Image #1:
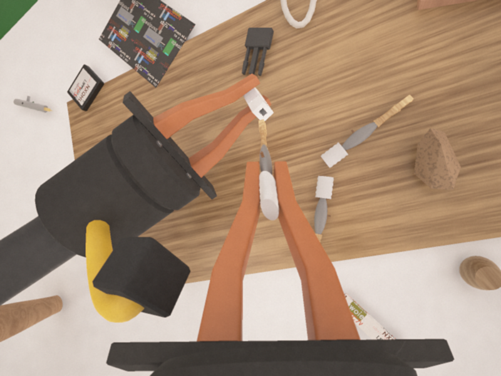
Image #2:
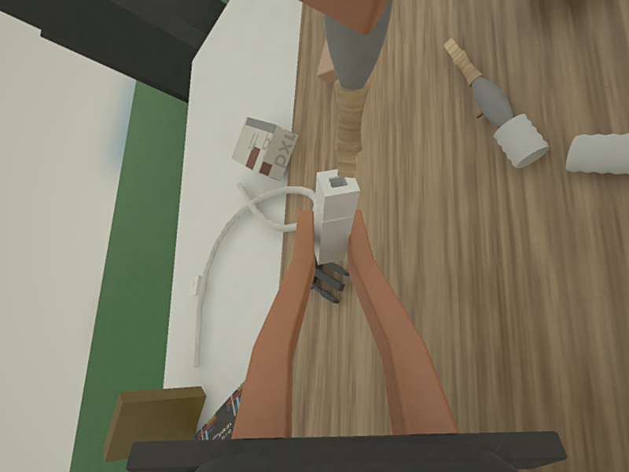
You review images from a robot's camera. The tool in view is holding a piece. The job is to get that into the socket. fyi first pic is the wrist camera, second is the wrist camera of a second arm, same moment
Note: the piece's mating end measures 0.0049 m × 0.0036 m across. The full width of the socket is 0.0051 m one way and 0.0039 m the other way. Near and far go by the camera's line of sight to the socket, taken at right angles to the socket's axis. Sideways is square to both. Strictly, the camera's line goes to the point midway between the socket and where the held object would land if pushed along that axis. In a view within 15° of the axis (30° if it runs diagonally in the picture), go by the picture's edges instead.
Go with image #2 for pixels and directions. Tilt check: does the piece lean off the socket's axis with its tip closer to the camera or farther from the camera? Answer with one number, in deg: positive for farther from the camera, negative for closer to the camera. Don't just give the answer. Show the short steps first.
If it were straight, the piece would be seen about 43° from end-on
It's seen about 32° from end-on
Its back end leans 43 - 32 = 11° closer to the camera, so its tip points farther from the camera
=> 11
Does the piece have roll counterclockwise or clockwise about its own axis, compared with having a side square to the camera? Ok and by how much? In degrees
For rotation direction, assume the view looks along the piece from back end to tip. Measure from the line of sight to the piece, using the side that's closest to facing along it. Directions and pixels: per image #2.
5° clockwise
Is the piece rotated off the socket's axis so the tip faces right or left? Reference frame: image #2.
right
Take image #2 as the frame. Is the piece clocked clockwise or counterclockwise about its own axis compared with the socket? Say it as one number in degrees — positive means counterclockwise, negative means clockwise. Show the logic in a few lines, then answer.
Across its tip, its midline runs from [339, 172] to [353, 173]
Matched to the socket, that would run from [340, 174] to [353, 171]
So it's rolled about 24° clockwise
=> -24
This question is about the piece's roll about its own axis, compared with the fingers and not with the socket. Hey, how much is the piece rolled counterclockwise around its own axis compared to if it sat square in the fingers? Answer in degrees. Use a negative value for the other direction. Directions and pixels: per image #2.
17
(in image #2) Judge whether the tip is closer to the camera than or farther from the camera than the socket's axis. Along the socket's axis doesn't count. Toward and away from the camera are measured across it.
closer
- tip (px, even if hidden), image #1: [262, 122]
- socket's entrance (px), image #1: [263, 112]
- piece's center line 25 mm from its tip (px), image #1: [263, 140]
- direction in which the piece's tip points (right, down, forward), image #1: [-0.01, -0.63, 0.78]
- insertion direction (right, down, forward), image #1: [-0.22, -0.61, 0.77]
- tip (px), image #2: [346, 172]
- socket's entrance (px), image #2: [338, 181]
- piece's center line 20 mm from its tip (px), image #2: [349, 127]
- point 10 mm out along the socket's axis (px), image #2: [341, 158]
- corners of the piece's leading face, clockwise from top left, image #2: [340, 167], [354, 169], [352, 178], [339, 176]
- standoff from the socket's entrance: 8.2 mm
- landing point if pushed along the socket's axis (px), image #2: [343, 191]
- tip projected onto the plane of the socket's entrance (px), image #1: [259, 117]
